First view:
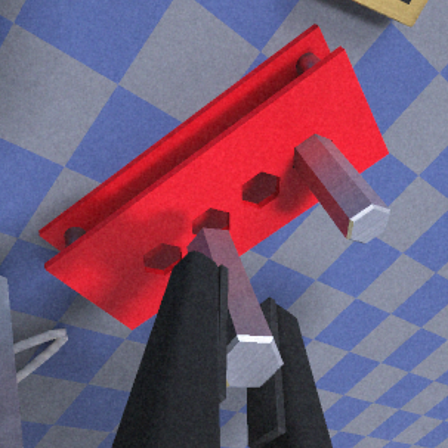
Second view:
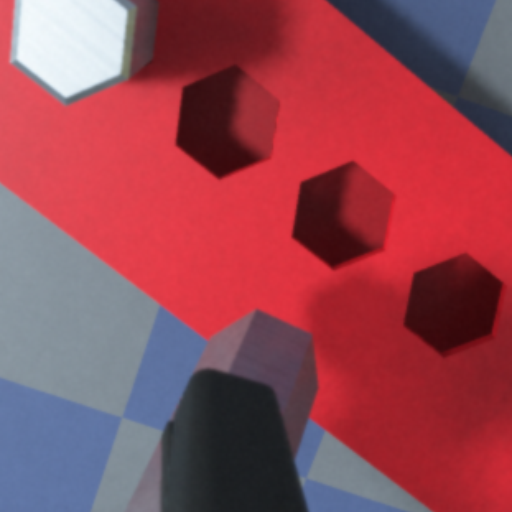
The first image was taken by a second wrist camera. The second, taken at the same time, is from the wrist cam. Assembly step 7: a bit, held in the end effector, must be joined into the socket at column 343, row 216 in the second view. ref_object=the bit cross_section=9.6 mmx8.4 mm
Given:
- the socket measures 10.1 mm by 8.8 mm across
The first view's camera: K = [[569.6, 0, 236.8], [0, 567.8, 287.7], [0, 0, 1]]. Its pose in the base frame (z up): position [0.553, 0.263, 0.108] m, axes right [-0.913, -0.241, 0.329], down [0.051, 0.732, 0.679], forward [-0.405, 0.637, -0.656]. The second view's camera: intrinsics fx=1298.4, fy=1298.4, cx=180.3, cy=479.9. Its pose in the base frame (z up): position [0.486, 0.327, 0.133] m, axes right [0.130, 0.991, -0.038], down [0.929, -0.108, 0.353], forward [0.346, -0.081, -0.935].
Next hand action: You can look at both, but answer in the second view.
Tilt the bit's back end 12 degrees right and 14 degrees up in the image, pivoting on its leading end. Twist it 15 degrees clockwise, as seen from its back end. Move the bit 7.3 mm right and 8.6 mm up in the image. Then push it straight in.
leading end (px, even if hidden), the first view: [211, 248]
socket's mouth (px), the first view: [211, 225]
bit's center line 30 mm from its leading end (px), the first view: [240, 335]
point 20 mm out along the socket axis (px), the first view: [241, 286]
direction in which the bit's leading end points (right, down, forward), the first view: [-0.17, -0.48, 0.86]
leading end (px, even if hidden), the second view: [266, 358]
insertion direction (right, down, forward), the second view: [0.04, -0.35, 0.93]
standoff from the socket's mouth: 17.9 mm
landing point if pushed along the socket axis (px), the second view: [261, 308]
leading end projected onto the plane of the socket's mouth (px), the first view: [185, 194]
